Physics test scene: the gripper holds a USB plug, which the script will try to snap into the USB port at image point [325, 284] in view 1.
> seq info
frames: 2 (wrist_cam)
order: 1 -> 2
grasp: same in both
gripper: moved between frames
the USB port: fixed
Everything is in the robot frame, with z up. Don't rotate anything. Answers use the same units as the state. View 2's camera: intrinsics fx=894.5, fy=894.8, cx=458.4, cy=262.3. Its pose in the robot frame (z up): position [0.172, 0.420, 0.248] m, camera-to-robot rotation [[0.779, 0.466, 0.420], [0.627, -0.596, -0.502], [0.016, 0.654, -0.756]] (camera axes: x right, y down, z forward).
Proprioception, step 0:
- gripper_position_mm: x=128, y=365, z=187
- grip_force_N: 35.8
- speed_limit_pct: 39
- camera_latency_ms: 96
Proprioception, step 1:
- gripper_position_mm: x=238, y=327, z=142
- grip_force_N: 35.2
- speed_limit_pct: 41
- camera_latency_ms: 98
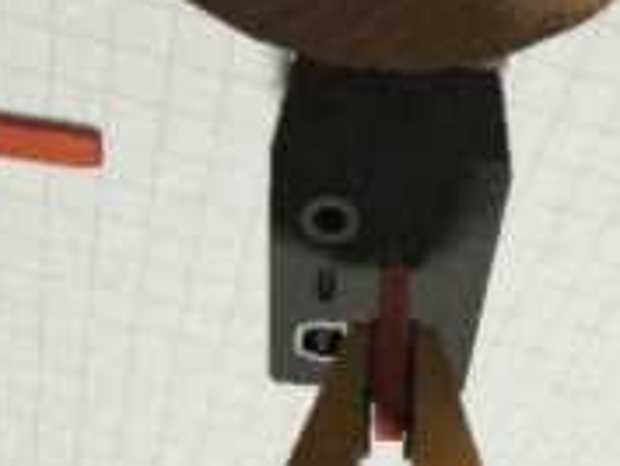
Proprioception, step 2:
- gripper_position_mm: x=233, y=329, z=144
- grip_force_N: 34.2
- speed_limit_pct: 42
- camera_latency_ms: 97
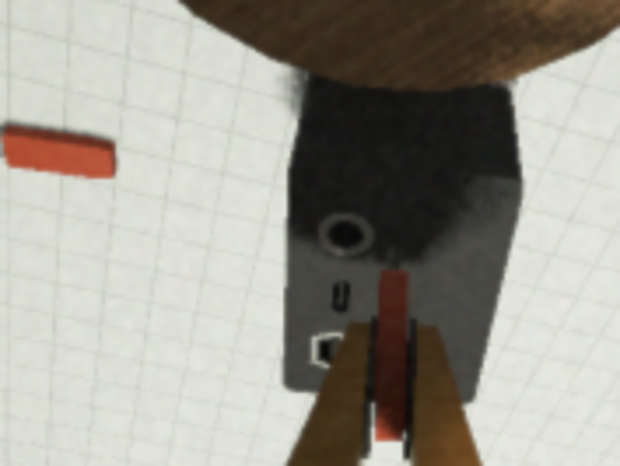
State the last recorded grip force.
34.2 N

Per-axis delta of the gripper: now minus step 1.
x=-5, y=2, z=2
